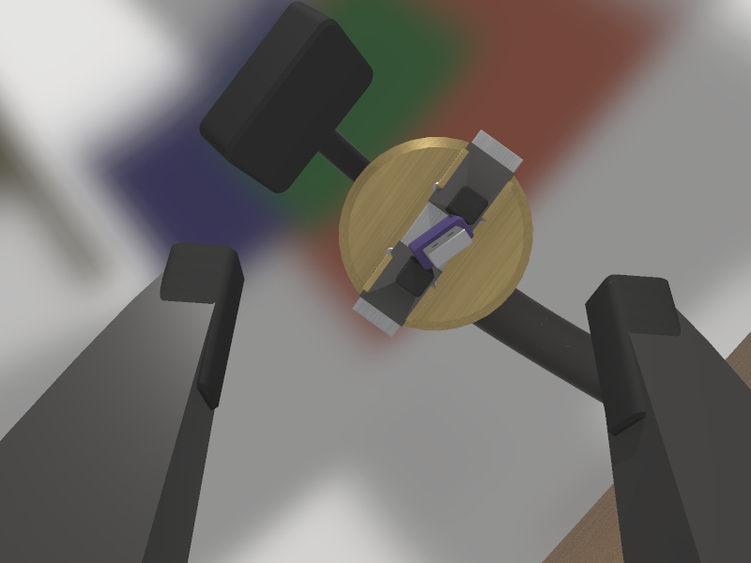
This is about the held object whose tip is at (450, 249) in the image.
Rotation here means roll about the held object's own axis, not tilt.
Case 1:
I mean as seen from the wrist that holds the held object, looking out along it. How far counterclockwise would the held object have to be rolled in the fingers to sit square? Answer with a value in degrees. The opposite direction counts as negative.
-19
